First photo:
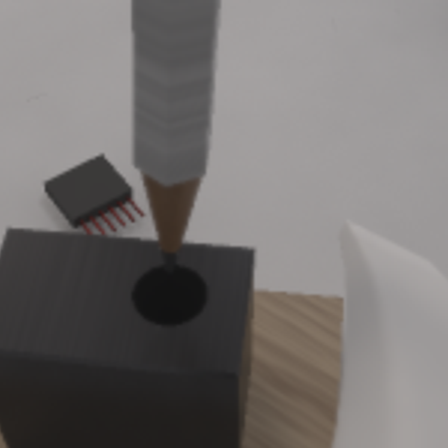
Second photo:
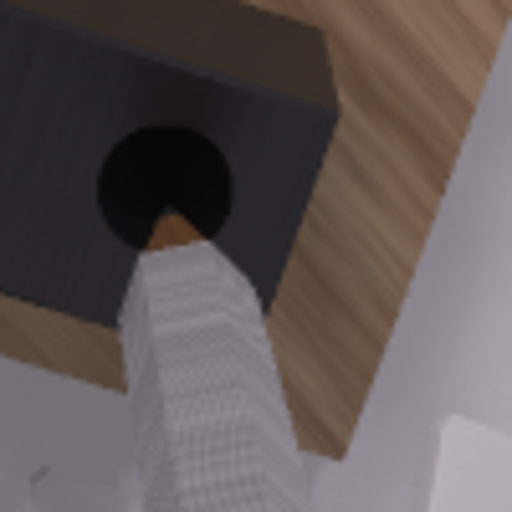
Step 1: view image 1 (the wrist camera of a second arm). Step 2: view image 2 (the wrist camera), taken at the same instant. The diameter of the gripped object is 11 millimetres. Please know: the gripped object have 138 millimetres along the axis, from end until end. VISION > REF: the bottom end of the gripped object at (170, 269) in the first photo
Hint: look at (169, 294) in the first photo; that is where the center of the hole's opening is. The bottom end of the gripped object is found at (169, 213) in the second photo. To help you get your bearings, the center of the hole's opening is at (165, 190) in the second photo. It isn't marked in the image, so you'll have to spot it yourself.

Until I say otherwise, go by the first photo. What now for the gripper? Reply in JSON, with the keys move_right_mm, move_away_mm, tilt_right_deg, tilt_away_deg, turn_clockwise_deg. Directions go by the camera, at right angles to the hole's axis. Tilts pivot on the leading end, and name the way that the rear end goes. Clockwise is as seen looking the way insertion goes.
{"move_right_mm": -0.3, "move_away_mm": 0.1, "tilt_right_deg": -4, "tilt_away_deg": 1, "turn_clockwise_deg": 0}
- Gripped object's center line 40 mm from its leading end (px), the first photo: (175, 63)
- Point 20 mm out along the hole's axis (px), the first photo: (162, 208)
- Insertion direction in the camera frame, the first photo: [-0.02, 0.62, 0.78]
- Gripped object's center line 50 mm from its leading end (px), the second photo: (210, 423)
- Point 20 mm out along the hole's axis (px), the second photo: (164, 257)
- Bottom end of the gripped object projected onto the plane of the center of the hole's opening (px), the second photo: (169, 192)
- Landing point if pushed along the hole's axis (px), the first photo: (172, 295)
